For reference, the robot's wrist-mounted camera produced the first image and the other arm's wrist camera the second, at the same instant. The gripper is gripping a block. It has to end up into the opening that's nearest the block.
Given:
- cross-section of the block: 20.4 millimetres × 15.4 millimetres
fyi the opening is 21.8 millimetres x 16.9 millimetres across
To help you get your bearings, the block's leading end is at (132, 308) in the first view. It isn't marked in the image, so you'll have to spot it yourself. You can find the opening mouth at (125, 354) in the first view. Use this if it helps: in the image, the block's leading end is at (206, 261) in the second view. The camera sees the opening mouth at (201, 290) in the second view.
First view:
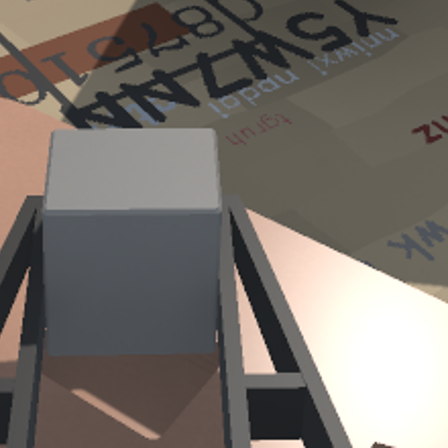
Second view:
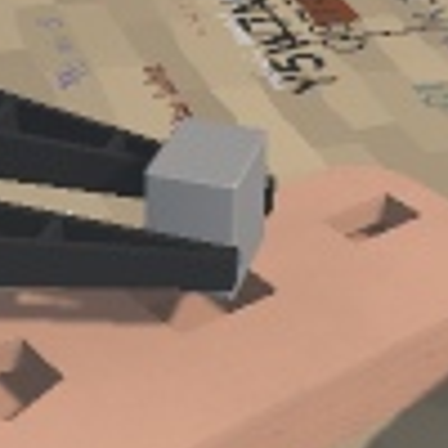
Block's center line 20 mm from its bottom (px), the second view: (207, 160)
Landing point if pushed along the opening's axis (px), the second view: (205, 293)
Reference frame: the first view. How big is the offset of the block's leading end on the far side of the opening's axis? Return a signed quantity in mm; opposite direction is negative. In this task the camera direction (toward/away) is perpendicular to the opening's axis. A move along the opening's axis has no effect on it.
1.0
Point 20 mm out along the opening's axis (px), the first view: (126, 231)
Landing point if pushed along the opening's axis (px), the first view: (131, 347)
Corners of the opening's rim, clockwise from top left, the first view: (15, 358), (99, 277), (233, 350), (156, 443)
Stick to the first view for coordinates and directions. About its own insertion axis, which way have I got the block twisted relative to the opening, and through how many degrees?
Counterclockwise, through 36 degrees.
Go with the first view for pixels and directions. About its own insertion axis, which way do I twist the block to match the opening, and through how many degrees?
Clockwise, through 36 degrees.
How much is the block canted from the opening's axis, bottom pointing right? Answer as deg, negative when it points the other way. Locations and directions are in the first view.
0
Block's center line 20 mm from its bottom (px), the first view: (133, 181)
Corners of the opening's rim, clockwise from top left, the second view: (122, 289), (221, 248), (279, 291), (179, 335)
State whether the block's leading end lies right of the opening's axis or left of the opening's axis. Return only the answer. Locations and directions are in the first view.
Right
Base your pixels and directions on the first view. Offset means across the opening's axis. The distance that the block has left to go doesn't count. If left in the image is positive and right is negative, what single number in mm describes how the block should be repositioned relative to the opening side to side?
+0.8 mm
